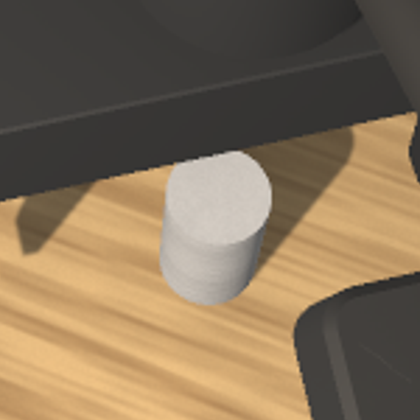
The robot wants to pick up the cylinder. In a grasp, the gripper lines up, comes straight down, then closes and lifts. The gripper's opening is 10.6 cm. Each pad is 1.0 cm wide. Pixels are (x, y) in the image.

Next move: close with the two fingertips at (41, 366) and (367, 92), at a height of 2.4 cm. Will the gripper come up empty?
No
